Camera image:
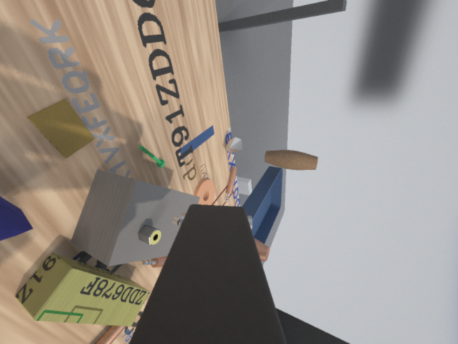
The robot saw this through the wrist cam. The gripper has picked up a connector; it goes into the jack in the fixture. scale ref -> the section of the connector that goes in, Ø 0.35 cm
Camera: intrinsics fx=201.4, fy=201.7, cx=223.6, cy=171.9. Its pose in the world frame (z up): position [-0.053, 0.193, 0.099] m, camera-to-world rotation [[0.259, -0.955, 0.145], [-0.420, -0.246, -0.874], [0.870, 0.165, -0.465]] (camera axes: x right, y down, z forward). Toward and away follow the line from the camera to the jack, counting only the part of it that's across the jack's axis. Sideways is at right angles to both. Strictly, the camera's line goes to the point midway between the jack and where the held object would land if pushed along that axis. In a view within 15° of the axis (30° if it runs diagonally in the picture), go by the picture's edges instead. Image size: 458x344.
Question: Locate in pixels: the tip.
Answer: [173, 220]
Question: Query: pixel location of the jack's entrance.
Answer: [155, 237]
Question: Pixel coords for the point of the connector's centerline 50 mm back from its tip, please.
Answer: [258, 251]
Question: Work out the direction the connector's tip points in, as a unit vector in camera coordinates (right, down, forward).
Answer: [-0.87, -0.17, 0.46]
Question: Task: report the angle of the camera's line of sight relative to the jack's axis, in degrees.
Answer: 50°
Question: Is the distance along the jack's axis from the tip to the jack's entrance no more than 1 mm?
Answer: No
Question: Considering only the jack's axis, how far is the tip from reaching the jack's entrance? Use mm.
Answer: 11 mm
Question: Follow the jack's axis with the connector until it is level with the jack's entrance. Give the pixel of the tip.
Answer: [159, 214]
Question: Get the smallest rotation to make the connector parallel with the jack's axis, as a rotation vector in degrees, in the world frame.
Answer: [0, 0, 0]
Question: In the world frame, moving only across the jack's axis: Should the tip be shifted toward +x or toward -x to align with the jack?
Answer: -x
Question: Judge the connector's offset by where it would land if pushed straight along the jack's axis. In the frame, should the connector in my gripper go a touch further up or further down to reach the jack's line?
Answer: down
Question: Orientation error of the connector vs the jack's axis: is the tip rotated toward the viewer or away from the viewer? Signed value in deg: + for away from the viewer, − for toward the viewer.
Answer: 0
